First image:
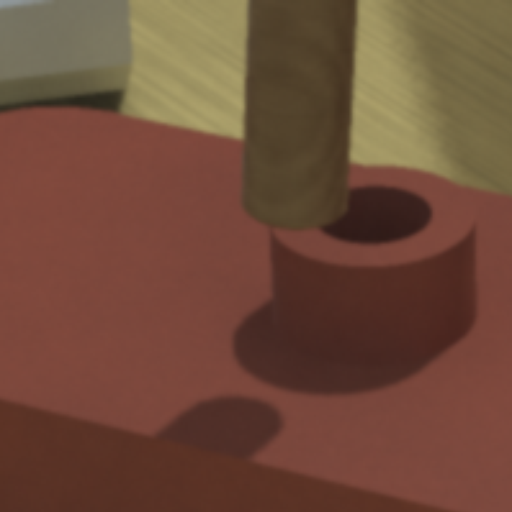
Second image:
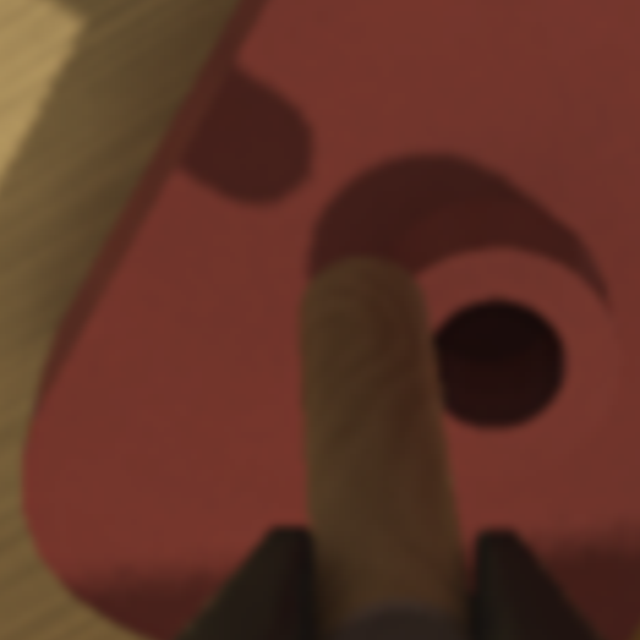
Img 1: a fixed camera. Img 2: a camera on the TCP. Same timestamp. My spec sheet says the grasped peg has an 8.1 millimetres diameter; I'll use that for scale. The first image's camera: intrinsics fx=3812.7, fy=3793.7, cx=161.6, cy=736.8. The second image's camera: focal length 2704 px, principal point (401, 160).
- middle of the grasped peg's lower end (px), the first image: (294, 207)
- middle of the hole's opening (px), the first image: (372, 214)
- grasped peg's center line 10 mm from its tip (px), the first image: (299, 87)
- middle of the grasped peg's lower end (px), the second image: (362, 312)
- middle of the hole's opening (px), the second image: (495, 365)
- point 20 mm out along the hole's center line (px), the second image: (515, 506)
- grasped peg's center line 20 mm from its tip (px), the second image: (379, 477)
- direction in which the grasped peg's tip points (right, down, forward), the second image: [-0.06, -0.41, 0.91]
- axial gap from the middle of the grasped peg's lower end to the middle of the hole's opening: 5.8 mm
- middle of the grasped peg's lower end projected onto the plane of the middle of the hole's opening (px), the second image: (361, 277)
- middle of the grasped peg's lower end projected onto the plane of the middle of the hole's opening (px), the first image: (296, 274)
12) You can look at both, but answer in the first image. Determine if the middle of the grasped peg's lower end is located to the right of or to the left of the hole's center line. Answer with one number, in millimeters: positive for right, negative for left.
-6.1
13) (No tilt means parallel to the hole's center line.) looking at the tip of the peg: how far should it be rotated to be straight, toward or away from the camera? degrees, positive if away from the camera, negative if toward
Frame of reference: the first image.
+2°
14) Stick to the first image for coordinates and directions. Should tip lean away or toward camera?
away
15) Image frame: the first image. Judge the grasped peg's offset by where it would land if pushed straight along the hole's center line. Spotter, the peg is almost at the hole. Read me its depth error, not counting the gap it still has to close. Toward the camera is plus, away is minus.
+8.9 mm
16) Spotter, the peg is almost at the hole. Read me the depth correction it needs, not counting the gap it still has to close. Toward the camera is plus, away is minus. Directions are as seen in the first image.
-8.9 mm
